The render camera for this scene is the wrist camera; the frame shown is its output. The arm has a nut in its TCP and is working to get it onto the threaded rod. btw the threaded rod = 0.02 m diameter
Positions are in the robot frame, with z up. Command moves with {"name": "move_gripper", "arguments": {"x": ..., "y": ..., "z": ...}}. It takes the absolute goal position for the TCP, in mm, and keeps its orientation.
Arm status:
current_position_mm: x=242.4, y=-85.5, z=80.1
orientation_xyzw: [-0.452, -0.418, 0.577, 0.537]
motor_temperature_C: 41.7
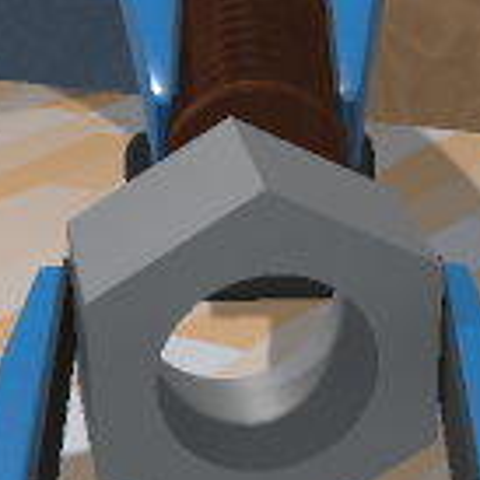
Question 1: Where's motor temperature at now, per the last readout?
41.7 C
